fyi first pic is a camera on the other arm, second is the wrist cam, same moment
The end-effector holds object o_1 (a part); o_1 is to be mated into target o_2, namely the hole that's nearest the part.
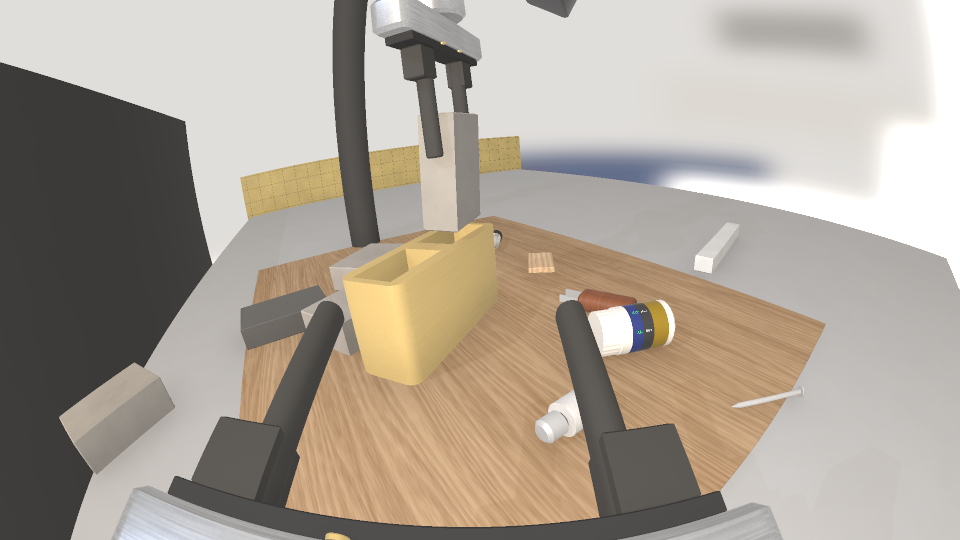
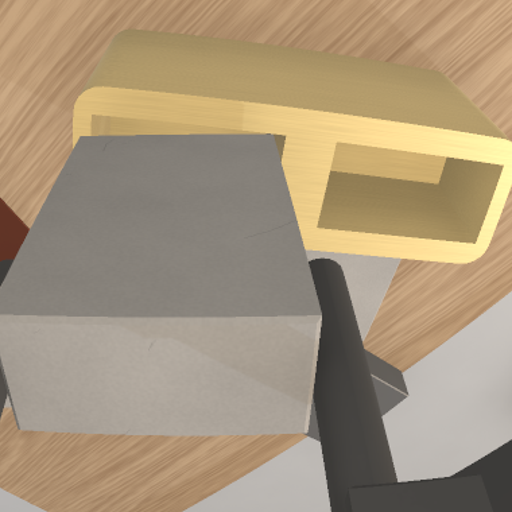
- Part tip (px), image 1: [453, 222]
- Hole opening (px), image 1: [452, 232]
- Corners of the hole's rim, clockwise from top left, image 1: [417, 242], [452, 223], [483, 224], [451, 244]
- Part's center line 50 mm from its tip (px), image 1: [451, 161]
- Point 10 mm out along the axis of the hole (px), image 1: [451, 221]
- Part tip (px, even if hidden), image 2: [177, 178]
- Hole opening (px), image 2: [183, 170]
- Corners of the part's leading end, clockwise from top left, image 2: [84, 137], [269, 136], [266, 216], [91, 217]
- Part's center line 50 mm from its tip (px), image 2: [167, 268]
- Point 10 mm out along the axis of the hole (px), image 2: [182, 186]
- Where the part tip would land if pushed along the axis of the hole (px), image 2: [178, 165]
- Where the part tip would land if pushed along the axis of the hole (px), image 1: [454, 232]

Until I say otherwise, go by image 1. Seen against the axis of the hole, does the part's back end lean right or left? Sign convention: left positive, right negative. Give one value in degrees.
-3.3

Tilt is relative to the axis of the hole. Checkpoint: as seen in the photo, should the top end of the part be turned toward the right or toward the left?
left

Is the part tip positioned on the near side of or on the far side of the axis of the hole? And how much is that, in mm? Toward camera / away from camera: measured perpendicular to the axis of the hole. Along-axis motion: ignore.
Far side, 1 mm

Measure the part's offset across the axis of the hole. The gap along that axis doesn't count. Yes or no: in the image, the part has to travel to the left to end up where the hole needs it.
Yes

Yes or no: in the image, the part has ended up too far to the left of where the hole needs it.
No

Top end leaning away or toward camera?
toward

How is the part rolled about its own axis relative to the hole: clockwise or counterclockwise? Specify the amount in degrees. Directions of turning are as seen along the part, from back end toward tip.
Counterclockwise, 7.1°
